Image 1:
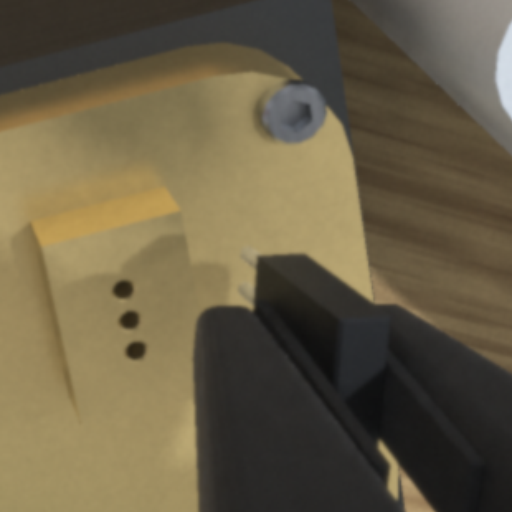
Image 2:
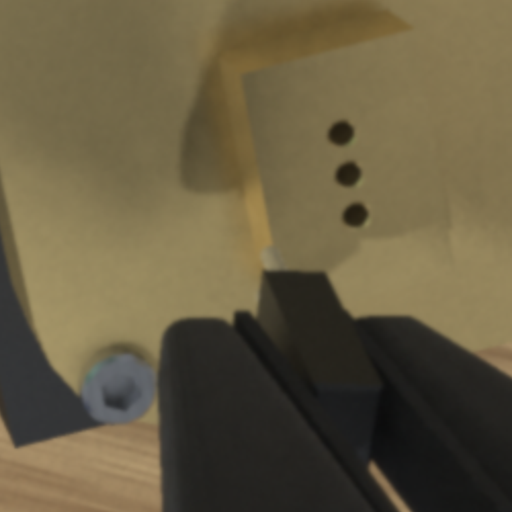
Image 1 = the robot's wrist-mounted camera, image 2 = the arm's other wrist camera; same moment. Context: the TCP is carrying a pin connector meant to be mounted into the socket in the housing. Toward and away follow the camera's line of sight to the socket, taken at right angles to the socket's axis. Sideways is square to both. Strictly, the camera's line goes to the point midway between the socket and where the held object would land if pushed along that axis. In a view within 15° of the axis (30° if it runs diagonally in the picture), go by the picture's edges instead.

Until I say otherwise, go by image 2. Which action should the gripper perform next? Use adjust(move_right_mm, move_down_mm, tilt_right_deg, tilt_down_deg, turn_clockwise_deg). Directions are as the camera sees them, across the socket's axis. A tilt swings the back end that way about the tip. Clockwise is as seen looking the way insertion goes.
adjust(8.6, -6.9, 5, -6, -15)

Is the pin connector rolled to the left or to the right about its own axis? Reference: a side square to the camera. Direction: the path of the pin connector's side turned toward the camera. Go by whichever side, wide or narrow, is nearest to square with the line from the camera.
Right
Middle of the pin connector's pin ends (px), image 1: (244, 288)
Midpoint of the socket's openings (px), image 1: (130, 321)
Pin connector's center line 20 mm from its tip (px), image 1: (342, 370)
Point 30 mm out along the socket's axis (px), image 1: (218, 488)
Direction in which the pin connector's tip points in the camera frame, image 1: [-0.17, -0.25, 0.95]
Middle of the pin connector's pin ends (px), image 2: (264, 295)
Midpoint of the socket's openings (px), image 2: (349, 175)
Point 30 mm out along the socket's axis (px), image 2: (510, 322)
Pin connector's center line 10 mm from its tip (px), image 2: (293, 361)
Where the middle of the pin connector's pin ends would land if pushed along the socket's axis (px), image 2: (235, 260)
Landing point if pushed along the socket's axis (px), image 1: (221, 255)
